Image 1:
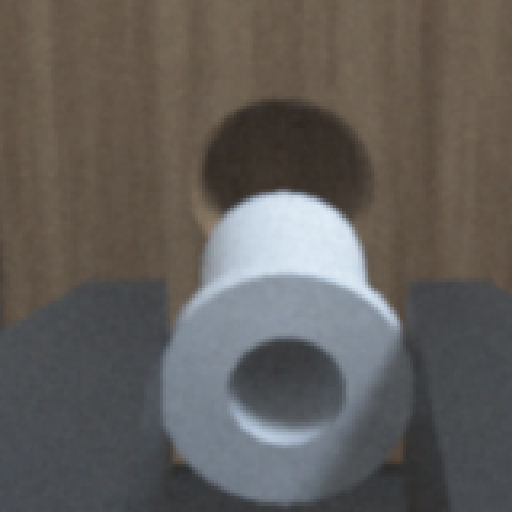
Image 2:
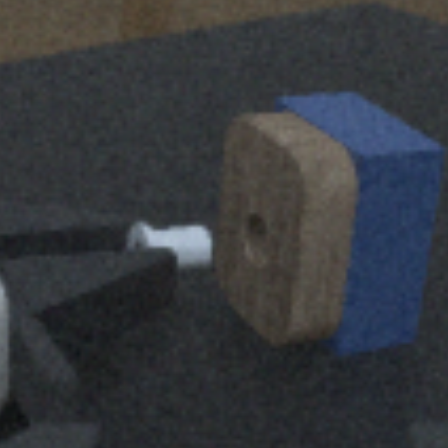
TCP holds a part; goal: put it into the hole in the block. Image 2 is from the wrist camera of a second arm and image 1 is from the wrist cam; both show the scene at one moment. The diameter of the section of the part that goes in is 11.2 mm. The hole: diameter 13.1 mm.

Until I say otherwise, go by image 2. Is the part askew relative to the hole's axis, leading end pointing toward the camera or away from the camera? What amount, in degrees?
Away, 2°

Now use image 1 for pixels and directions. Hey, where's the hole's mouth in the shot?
x=282, y=186

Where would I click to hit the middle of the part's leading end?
x=282, y=269

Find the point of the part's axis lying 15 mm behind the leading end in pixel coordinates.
x=285, y=367

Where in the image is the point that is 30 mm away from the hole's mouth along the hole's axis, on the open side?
x=281, y=369

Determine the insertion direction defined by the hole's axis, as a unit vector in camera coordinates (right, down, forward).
[0.00, -0.33, 0.95]

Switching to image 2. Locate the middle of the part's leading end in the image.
x=202, y=246

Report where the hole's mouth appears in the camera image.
x=256, y=240

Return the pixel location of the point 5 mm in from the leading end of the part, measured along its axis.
x=185, y=248

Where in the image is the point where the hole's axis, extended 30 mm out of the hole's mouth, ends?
x=153, y=254

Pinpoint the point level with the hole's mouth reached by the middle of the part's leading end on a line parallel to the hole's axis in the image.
x=256, y=239

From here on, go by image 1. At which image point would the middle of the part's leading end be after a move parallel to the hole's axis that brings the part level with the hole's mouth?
x=283, y=182
